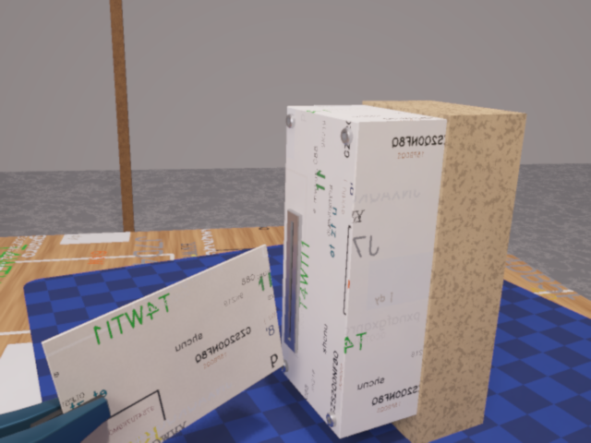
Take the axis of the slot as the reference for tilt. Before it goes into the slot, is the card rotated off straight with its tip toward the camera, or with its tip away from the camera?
It's rotated with its tip away from the camera.
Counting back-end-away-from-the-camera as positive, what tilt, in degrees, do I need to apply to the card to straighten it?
12.1 degrees
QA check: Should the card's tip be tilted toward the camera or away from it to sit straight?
The tip should be tilted 12.1° toward the camera.
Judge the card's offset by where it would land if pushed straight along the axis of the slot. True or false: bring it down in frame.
False
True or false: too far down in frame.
True
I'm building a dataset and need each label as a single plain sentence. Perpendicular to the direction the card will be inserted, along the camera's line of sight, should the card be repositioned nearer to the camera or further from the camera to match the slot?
It should be repositioned further from the camera.
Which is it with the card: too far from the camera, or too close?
Too close to the camera, 15 mm.
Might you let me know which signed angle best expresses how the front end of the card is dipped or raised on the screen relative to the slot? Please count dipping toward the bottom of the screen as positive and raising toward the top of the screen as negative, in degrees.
-14.7°
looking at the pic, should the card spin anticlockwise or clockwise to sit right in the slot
clockwise
